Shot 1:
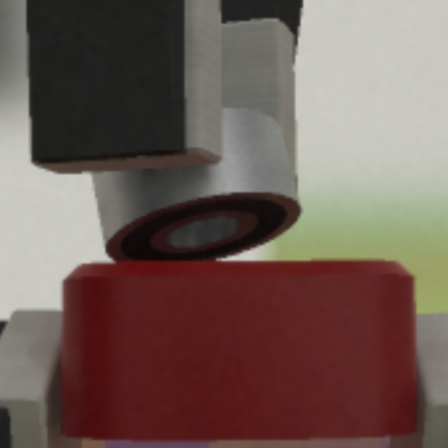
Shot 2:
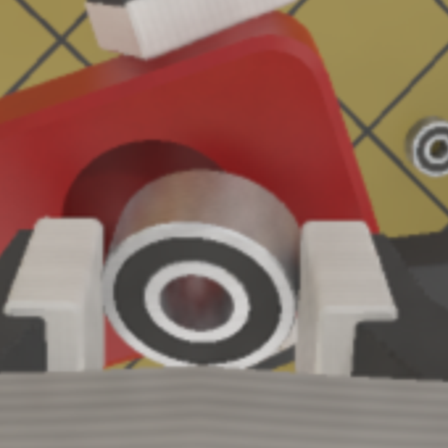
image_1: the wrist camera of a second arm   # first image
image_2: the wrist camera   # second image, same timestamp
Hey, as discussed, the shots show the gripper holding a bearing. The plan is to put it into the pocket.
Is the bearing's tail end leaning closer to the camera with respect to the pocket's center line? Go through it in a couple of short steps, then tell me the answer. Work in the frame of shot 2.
If it were straight, the bearing would be seen about 23° from end-on
It's seen about 39° from end-on
Its tail end leans 39 - 23 = 16° farther from the camera, so its leading end points closer to the camera
Final answer: no

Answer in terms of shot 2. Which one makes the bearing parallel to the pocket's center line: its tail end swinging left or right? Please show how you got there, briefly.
Leading end at [209, 248]
10 mm back along its center line: [195, 306]
If it were straight, that would be at [209, 286]
The difference has a component of 12.3 px left
At about 9.62 px/mm, that's 12.3 / 9.62 = 1.3 mm
Its tail end leans asin(1.3 / 10) = 7° that way, so its leading end points right
Final answer: right

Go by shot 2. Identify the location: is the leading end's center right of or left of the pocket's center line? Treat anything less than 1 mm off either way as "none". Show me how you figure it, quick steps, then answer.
Leading end at [209, 248], pocket at [153, 228]
Gap along the axis ≈ 4.4 mm
Pushed straight in, it lands at [209, 232]
Its miss has a component of 56.6 px right
Scale that way ≈ 8.68 px/mm
Offset = 56.6 / 8.68 = 6.5 mm
Final answer: right

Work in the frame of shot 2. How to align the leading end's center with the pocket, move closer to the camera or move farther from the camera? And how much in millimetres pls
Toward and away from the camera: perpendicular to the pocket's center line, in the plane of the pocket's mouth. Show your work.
Shot 2: leading end at [209, 248], pocket at [153, 228]
Shot 1: leading end at [204, 232], pocket at [228, 278]
Let g be the gap along the axis, d the offset away from shot 2's camera, and s the offset to the right in shot 2
s ≈ 6.5 mm
In shot 2 it looks 1.5 mm out along the axis: 0.38 g + 0.92 d - 0.06 s = 1.5
In shot 1 it looks 4.8 mm out along the axis: 1.0 g - 0.02 d + 0.06 s = 4.8
Solving: g = 4.4 mm, d = 0.2 mm
Final answer: 0.2 mm closer
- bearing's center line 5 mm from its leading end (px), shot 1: [194, 189]
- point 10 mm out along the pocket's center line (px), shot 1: [227, 188]
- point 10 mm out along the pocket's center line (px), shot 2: [148, 263]
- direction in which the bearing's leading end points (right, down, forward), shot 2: [0.20, -0.45, 0.87]
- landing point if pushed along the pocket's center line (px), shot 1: [204, 274]
